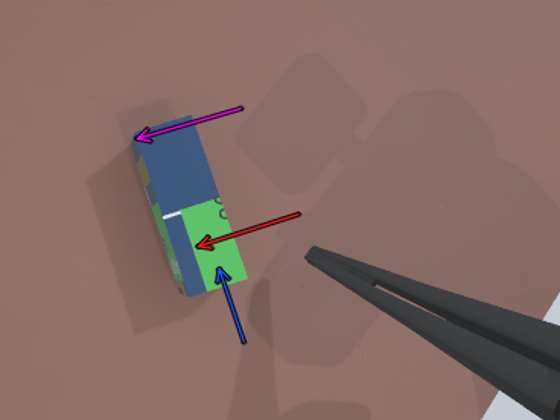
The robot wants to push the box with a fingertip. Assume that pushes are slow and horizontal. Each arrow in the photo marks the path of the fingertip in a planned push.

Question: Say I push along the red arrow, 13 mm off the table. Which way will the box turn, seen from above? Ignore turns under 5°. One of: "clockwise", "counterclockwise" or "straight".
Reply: clockwise
